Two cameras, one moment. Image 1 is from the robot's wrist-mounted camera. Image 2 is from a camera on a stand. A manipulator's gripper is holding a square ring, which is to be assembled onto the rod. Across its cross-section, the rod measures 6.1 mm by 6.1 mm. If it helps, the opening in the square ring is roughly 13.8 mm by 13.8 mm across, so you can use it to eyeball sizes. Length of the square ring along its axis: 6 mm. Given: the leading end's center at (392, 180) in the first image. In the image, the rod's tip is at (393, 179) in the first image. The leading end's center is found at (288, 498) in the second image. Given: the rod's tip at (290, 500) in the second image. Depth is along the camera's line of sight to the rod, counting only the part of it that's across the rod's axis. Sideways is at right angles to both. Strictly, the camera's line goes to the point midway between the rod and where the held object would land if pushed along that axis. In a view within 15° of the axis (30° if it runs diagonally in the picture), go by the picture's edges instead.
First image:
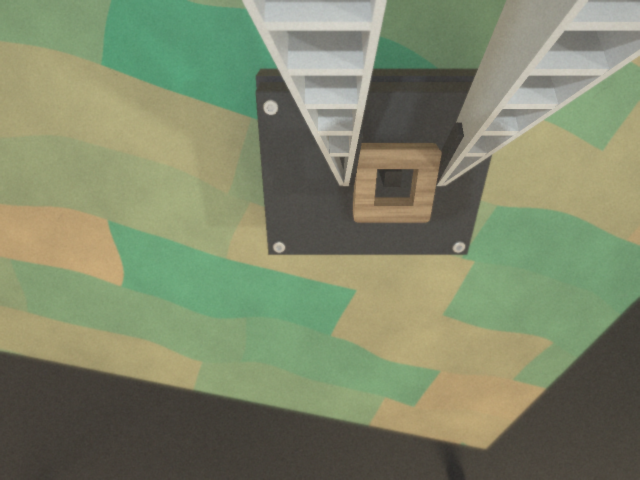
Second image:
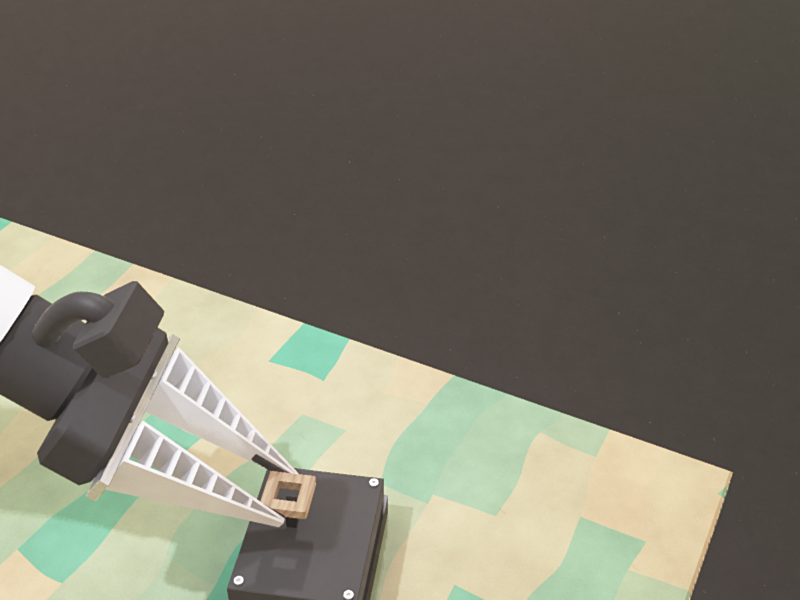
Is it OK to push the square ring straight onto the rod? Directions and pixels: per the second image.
Yes. It's lined up and straight, so guide it straight on.
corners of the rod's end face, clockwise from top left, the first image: (385, 171), (402, 171), (400, 187), (383, 187)
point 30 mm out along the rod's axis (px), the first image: (409, 221)
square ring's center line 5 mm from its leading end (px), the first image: (394, 186)
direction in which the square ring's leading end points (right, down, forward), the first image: [0.00, -0.54, 0.84]
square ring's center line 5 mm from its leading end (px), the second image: (287, 492)
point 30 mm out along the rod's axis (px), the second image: (287, 465)
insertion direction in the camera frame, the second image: [-0.01, 0.78, 0.63]
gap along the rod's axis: 3 mm
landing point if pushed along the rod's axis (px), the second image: (288, 501)
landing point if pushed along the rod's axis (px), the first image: (391, 177)

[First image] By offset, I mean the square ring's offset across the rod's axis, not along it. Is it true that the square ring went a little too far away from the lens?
No

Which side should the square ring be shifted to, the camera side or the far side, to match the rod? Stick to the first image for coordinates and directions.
The far side, 1 mm.
